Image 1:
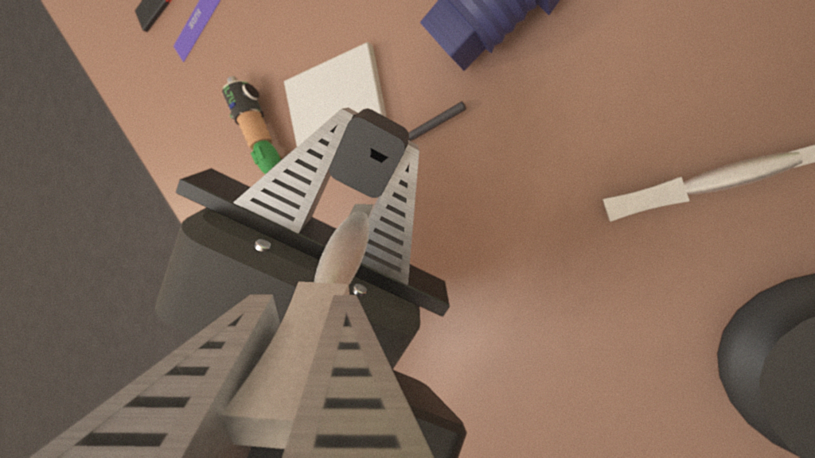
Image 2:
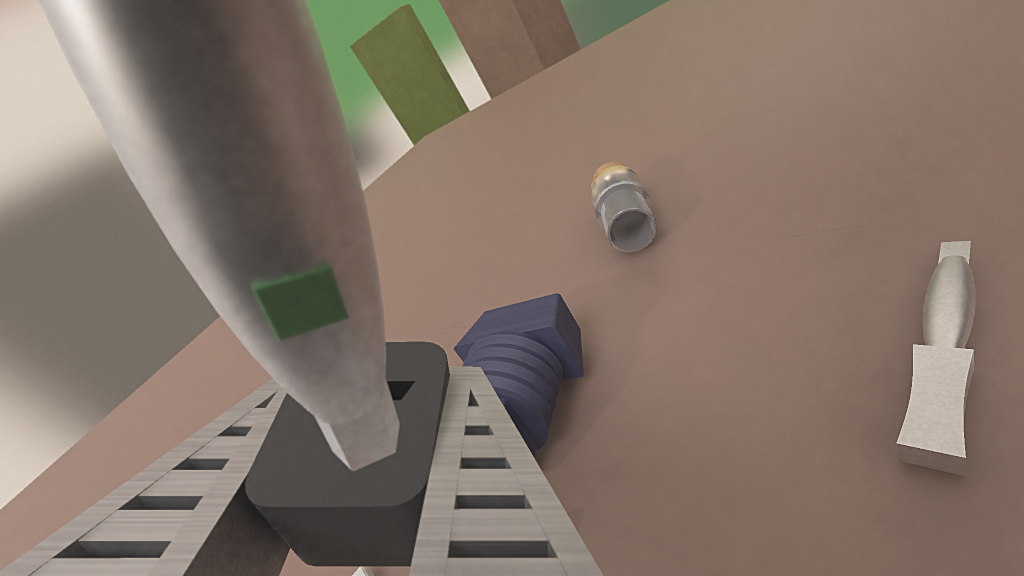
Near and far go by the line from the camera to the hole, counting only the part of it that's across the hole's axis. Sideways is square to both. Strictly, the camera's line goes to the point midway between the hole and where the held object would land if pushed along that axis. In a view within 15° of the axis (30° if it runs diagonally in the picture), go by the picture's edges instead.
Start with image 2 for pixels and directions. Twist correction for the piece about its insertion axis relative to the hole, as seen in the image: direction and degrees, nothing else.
clockwise 28°
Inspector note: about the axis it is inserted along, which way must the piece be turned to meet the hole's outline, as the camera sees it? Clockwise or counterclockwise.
clockwise
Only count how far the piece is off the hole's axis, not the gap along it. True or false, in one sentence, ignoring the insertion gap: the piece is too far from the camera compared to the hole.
False, it is not too far from the camera.
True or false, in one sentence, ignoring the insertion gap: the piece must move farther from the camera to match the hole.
True, it must move farther from the camera.
